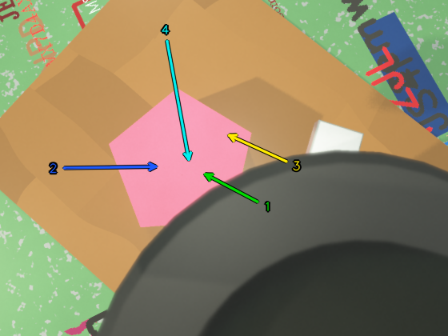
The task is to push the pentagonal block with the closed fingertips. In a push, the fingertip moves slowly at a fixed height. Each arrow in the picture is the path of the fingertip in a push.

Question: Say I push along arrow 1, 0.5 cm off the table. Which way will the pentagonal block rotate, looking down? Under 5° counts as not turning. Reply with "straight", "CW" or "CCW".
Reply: straight
